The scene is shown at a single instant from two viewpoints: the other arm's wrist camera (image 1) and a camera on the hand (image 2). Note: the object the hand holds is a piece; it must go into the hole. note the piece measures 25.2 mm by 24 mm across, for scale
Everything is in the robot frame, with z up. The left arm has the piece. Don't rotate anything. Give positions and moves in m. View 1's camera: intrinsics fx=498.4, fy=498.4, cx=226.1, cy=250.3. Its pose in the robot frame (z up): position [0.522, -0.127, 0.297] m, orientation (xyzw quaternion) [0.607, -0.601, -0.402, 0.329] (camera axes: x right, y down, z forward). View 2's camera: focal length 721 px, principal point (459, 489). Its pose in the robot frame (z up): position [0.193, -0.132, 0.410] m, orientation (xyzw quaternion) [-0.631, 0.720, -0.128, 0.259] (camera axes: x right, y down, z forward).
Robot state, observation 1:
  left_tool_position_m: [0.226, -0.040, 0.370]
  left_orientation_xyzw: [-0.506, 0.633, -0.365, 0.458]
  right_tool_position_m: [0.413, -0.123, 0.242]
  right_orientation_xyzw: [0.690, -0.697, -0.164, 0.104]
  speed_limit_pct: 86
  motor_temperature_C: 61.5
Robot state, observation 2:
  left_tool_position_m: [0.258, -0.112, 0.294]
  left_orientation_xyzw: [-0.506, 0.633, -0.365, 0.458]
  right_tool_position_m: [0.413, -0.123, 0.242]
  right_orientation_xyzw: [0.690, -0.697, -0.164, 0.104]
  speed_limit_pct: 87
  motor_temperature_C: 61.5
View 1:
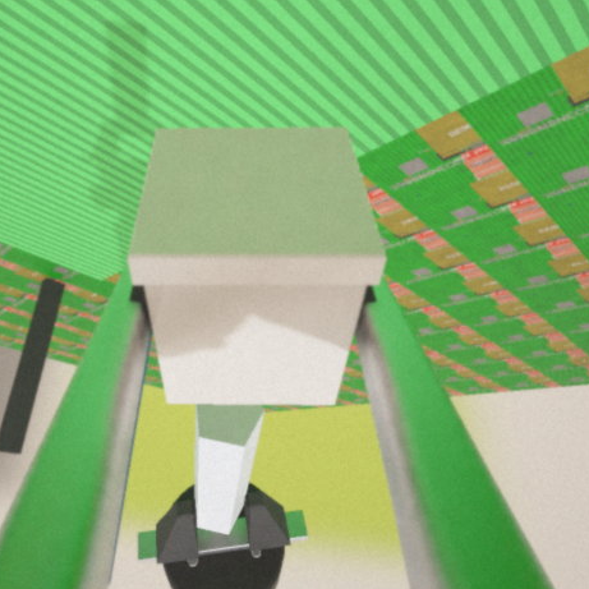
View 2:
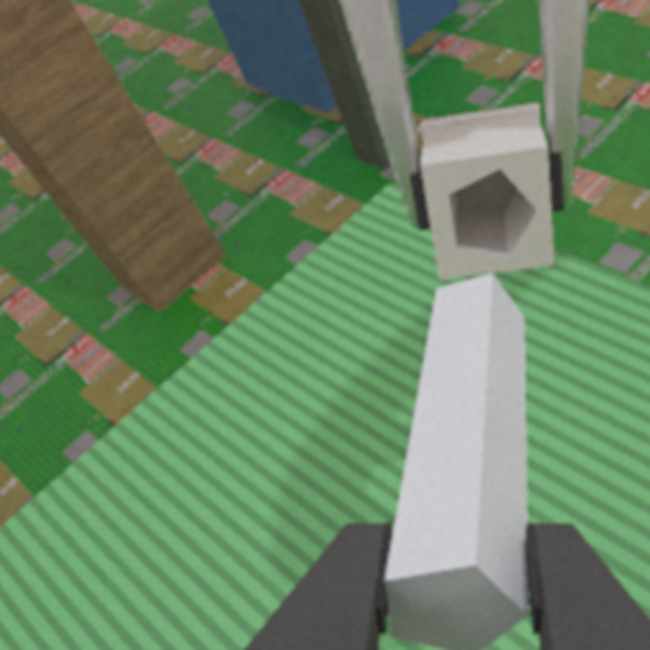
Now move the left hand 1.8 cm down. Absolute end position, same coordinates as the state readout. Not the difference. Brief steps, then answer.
Now at [0.258, -0.112, 0.294]
Move by [0.000, 0.000, -0.018]
x: 0.258 + 0.000 = 0.258
y: -0.112 + 0.000 = -0.112
z: 0.294 - 0.018 = 0.276
Answer: [0.258, -0.112, 0.276]
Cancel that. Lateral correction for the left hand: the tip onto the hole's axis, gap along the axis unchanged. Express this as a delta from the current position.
[0.002, -0.007, 0.007]
